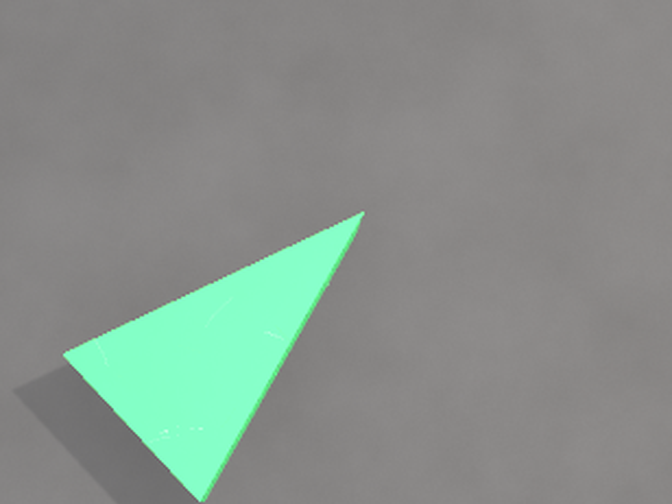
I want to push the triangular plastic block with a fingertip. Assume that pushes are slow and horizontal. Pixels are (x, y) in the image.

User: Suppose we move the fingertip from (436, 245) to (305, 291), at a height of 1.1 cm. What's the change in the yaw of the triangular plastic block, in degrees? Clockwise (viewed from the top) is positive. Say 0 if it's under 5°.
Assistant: -22

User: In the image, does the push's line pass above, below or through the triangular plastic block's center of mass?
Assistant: Above it

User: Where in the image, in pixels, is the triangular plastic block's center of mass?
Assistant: (211, 361)

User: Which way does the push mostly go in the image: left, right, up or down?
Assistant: left
